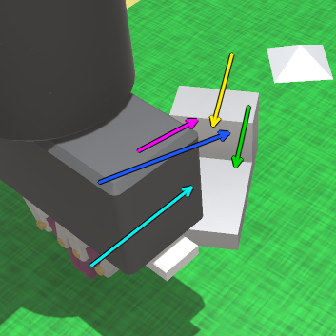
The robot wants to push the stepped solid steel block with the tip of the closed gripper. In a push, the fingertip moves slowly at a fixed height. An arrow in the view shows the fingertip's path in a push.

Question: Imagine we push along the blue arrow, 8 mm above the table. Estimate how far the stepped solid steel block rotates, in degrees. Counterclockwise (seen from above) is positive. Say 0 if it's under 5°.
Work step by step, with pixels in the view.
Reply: The push goes from (99, 182) to (227, 133).
In the view, it goes mostly right.
The center of mass is at (211, 158). Projected to the push's height, it's at (212, 167).
The push's line passes above the center of mass.
Pushing right, above the center of mass, turns it clockwise.
Answer: -47
